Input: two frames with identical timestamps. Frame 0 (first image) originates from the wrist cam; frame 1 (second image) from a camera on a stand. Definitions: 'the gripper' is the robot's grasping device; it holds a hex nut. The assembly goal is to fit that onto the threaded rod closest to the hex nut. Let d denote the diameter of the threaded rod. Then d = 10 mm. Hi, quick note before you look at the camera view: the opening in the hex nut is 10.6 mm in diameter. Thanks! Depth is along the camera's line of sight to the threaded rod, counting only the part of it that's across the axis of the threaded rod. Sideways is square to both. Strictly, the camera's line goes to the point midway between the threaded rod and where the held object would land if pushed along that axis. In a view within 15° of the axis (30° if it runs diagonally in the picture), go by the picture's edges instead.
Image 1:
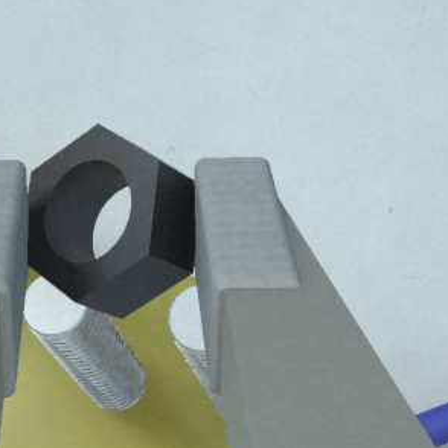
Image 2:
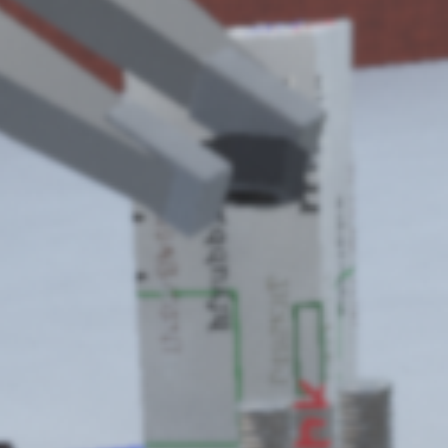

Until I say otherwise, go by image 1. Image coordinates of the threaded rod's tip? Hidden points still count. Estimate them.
(203,316)
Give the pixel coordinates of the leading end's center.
(133,232)
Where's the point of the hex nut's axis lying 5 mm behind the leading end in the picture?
(106,219)
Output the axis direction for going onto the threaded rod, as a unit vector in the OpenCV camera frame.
[0.25, 0.51, 0.82]
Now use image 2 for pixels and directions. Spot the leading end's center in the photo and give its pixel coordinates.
(247,197)
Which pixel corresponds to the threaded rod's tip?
(265,401)
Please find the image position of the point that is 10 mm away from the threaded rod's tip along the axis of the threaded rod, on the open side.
(263,342)
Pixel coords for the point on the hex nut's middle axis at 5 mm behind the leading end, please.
(251,167)
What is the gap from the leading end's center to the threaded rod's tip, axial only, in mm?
34 mm
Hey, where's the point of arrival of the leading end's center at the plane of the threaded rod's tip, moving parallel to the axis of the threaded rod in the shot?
(255,398)
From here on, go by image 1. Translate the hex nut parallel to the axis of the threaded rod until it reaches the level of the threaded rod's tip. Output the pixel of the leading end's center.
(195,342)
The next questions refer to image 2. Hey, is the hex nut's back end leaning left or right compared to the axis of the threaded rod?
right
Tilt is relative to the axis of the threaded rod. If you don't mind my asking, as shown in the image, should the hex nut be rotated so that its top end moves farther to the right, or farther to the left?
Its top end should move 9° farther to the left.
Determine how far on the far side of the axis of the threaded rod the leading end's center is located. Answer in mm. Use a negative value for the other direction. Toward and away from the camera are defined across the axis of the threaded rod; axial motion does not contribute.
3
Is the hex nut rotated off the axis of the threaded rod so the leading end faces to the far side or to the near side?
near side
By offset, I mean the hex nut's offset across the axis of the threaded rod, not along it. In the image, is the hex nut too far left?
Yes
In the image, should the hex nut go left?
No
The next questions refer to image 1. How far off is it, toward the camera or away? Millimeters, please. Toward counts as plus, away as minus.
+3 mm
